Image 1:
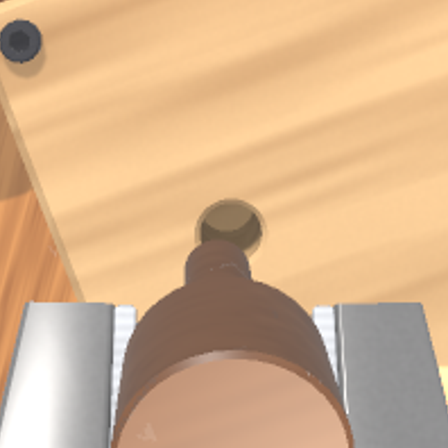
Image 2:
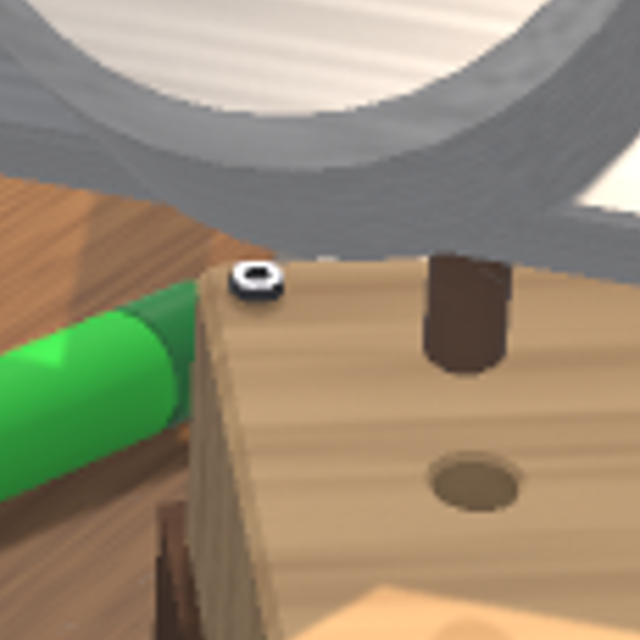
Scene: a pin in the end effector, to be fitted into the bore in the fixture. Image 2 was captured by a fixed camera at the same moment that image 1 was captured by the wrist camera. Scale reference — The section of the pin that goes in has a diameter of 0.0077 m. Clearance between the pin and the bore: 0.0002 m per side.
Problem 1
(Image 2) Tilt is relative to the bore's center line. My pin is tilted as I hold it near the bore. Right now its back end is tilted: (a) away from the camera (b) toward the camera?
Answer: b

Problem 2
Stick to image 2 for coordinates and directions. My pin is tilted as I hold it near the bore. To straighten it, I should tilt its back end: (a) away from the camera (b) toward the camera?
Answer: a

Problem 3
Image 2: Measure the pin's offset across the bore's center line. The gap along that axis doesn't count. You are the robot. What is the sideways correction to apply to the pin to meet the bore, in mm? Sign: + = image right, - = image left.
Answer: +2 mm

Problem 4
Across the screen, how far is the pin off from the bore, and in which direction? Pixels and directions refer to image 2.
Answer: 2 mm to the left

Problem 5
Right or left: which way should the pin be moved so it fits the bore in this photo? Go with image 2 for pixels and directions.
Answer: right
